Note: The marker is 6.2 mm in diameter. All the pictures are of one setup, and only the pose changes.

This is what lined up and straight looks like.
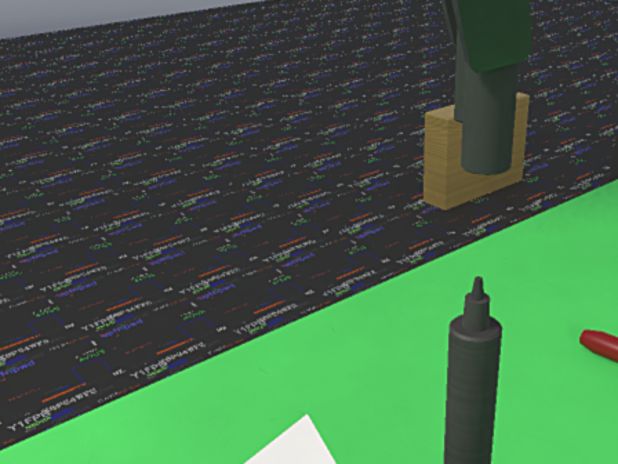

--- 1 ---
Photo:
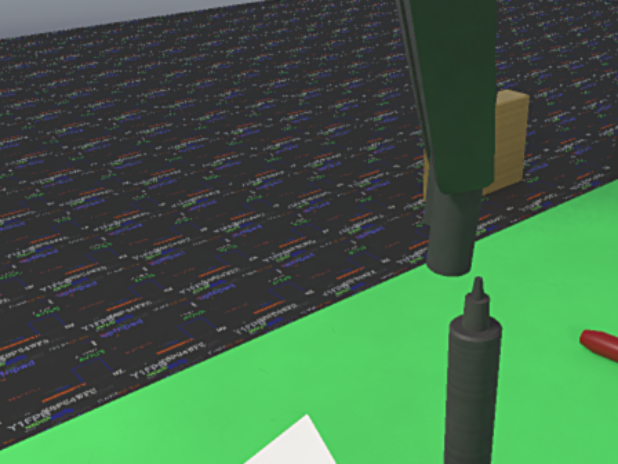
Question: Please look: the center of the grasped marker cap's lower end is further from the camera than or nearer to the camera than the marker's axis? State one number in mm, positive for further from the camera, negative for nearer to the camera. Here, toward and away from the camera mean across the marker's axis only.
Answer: +3.8
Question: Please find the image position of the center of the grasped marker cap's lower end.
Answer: (448, 266)
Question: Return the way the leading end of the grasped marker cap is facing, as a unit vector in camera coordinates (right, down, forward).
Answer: [-0.07, 0.85, 0.52]
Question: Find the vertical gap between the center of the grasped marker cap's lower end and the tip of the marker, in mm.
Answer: 0.5

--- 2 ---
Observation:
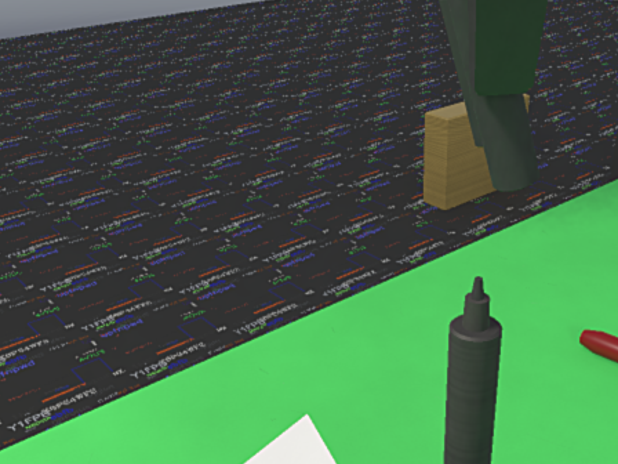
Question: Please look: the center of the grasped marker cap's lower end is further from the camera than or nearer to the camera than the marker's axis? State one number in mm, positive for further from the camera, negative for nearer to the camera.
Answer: +7.1
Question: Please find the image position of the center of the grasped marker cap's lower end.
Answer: (516, 180)
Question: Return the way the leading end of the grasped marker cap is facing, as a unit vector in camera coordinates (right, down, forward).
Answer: [0.30, 0.81, 0.51]
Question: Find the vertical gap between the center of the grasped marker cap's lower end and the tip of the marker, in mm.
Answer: 20.3

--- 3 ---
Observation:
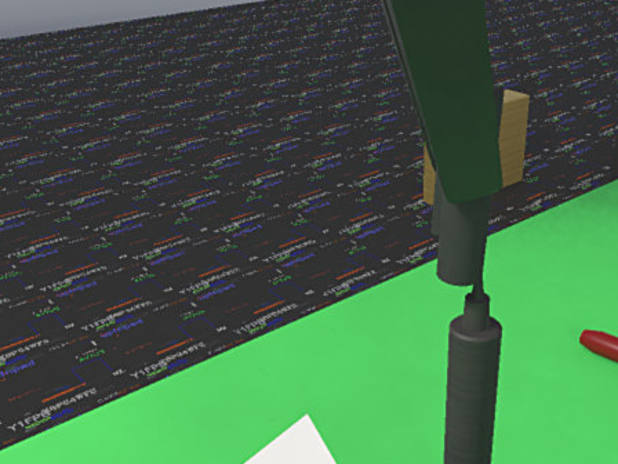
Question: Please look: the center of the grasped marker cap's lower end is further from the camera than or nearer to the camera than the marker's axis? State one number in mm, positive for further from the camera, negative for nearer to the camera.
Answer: -0.8
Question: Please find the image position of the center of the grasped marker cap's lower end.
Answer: (459, 276)
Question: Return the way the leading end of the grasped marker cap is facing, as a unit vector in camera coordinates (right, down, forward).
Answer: [-0.03, 0.86, 0.51]
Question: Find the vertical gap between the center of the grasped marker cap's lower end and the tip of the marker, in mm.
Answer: 0.8

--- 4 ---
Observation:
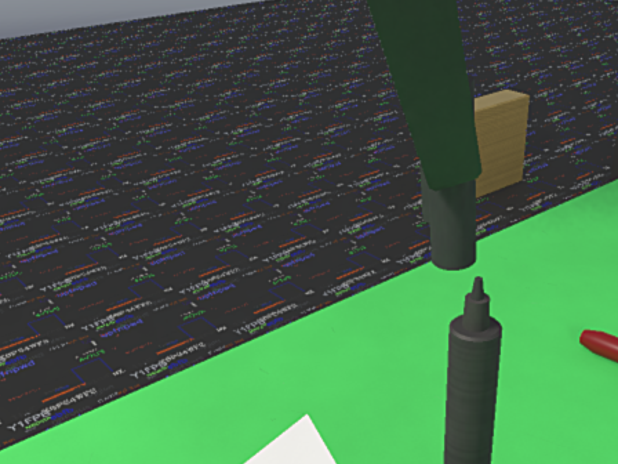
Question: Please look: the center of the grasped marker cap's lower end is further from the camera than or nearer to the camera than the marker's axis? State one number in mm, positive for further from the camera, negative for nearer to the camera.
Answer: +6.1
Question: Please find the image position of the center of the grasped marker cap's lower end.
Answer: (453, 260)
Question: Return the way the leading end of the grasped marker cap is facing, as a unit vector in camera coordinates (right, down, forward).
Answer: [0.08, 0.85, 0.52]
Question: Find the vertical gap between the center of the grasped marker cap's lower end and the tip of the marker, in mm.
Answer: 0.9

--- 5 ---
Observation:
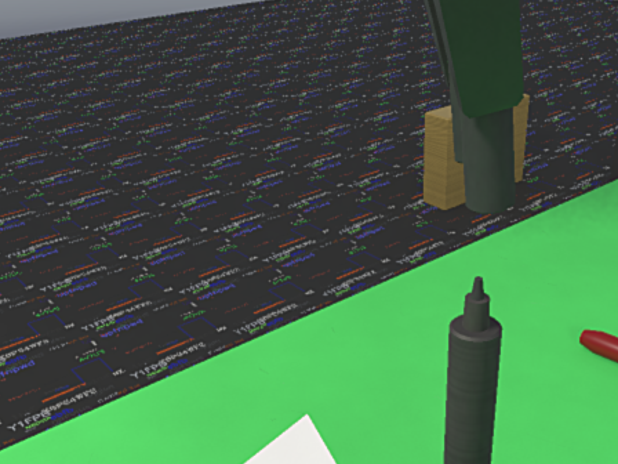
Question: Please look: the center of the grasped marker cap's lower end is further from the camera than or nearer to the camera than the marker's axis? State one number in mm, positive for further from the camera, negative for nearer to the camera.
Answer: -1.2
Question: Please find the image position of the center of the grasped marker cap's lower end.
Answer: (490, 203)
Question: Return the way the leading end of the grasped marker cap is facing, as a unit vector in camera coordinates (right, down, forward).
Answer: [0.12, 0.84, 0.52]
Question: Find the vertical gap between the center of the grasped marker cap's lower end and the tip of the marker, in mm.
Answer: 18.3

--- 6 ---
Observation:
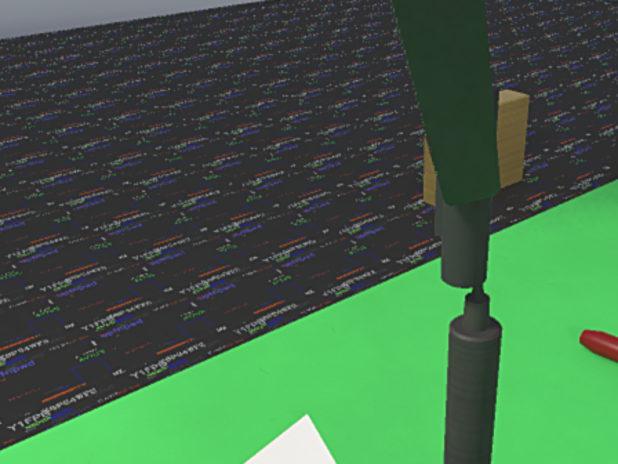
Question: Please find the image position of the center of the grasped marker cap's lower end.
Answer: (463, 277)
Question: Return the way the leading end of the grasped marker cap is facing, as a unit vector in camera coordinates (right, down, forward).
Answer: [0.02, 0.86, 0.52]
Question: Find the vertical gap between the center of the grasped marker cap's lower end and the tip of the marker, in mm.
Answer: 0.2

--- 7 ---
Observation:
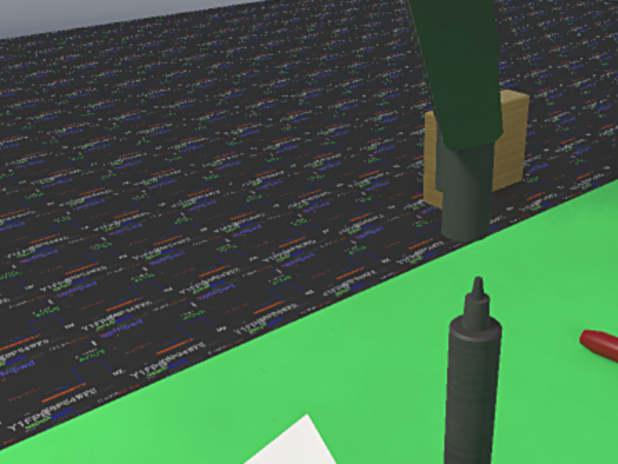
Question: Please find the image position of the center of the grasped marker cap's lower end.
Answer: (465, 233)
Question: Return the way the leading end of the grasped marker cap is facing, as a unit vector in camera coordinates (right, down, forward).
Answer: [0.02, 0.87, 0.49]
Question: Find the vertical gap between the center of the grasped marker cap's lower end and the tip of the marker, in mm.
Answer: 10.9
